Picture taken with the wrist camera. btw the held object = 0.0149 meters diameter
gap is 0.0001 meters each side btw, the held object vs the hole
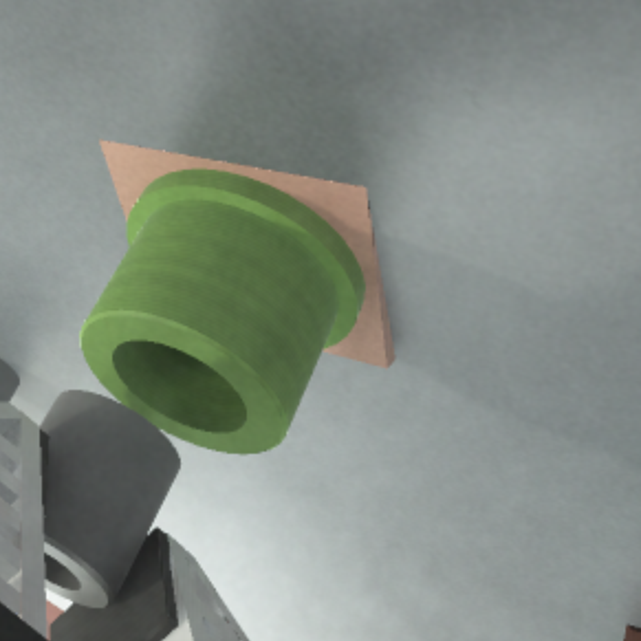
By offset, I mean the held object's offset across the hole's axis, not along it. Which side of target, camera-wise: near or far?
Far.
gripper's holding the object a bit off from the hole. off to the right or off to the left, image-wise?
to the left
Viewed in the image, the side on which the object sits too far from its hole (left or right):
Left
